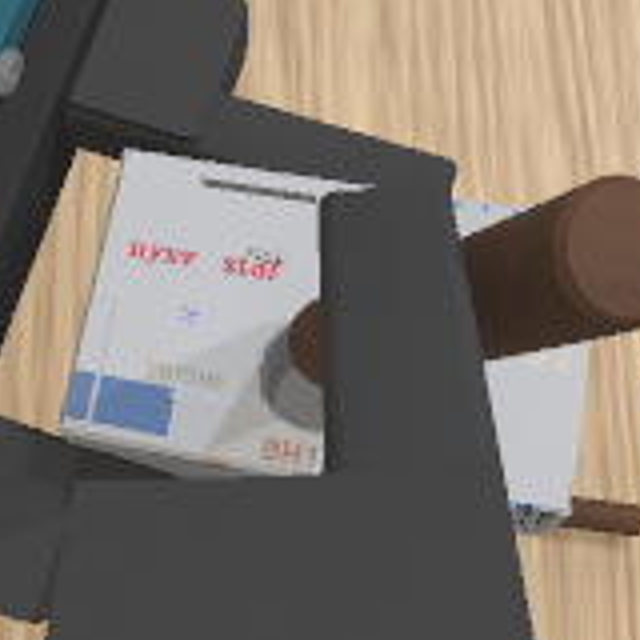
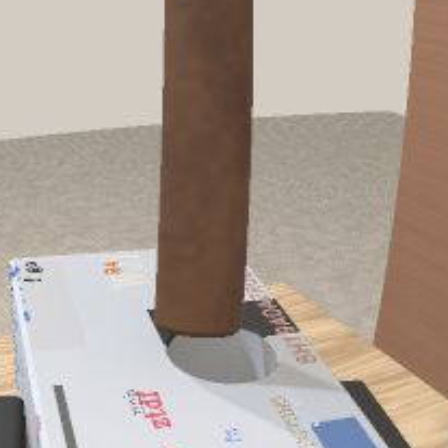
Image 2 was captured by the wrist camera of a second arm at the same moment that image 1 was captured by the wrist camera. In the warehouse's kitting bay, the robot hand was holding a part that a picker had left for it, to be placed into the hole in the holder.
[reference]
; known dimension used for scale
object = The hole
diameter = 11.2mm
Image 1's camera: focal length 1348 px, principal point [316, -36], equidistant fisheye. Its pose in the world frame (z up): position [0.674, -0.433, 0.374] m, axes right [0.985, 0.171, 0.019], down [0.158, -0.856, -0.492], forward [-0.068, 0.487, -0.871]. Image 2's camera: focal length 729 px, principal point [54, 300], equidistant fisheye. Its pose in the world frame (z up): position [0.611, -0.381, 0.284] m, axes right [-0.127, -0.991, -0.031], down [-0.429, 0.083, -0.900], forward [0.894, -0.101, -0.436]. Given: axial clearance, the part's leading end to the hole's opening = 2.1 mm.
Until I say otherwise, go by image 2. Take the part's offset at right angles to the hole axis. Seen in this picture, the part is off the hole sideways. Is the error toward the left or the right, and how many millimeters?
Toward the left, 2.8 mm

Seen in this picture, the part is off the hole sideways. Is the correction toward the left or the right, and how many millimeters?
Toward the right, 2.8 mm

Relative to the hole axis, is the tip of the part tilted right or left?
right

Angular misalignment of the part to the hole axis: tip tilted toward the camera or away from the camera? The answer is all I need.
toward
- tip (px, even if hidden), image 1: [331, 343]
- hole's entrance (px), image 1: [318, 373]
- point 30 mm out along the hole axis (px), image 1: [304, 288]
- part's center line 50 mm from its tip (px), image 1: [570, 269]
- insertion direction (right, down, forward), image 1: [0.04, 0.49, 0.87]
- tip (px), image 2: [197, 330]
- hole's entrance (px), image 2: [223, 350]
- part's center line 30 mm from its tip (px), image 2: [208, 30]
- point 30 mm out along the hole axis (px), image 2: [249, 51]
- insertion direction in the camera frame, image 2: [0.02, 0.88, 0.48]
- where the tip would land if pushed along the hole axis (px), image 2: [195, 347]
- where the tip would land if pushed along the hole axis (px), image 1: [332, 348]
